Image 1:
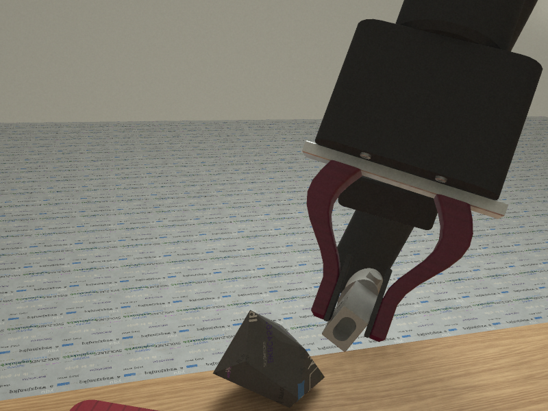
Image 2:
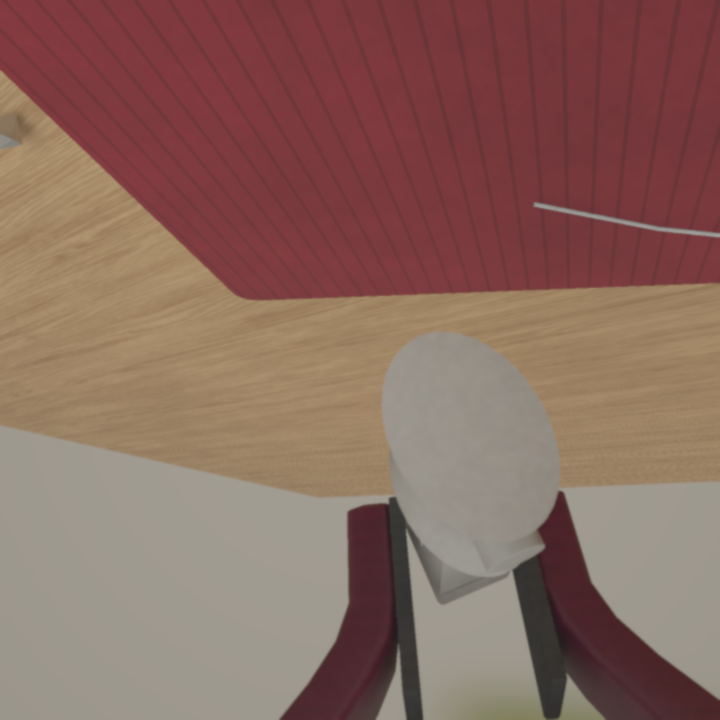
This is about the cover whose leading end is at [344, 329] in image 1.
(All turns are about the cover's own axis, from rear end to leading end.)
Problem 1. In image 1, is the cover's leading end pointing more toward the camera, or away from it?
Toward
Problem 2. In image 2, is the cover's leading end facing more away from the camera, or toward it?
Away
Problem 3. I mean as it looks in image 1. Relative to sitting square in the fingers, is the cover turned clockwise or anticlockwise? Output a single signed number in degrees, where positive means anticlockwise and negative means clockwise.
-18
